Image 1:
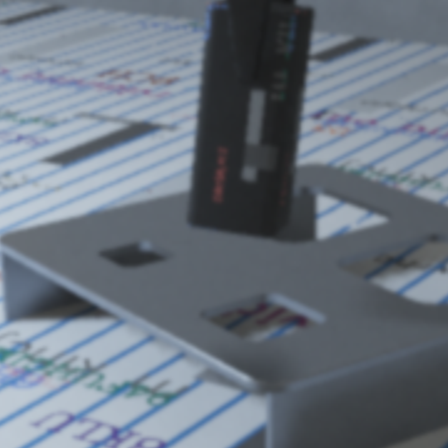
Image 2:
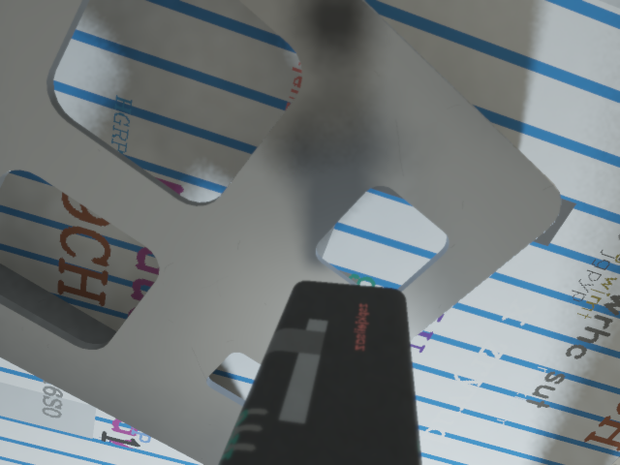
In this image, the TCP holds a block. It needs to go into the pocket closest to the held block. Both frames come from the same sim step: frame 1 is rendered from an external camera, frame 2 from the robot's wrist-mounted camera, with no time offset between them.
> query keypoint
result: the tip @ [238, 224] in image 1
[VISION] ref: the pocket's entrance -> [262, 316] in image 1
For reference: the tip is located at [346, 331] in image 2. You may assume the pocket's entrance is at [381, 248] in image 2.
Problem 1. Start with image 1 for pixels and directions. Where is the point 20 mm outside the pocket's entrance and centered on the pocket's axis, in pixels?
[262, 263]

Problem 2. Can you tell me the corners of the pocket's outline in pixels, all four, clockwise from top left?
[192, 312], [271, 291], [332, 319], [251, 343]

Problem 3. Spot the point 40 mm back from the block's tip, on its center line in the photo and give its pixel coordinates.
[250, 111]

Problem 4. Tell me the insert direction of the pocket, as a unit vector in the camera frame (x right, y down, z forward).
[0.04, 0.90, 0.43]

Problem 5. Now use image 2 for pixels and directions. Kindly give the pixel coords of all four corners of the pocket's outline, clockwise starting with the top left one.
[379, 178], [456, 243], [383, 308], [308, 253]

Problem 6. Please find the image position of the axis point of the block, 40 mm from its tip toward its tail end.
[329, 447]

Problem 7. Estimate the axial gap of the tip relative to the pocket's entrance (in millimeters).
29.5 mm

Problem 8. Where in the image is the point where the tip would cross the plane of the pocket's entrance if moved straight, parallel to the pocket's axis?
[344, 276]

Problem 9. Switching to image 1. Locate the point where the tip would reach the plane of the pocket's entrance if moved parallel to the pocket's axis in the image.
[238, 301]

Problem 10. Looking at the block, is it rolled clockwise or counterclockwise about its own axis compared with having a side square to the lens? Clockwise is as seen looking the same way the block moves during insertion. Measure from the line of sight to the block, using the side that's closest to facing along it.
clockwise

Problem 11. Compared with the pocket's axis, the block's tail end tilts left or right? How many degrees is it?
right, 6°

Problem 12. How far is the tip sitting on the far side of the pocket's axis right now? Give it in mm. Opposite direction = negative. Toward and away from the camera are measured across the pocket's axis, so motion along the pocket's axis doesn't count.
14.8

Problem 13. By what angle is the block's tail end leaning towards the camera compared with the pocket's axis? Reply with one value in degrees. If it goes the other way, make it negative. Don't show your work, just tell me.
-5

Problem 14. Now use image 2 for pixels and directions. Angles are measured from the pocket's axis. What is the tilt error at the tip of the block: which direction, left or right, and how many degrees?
Right, 6°

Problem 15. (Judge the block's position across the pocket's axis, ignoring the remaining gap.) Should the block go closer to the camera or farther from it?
Closer

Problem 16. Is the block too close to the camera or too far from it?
Too far
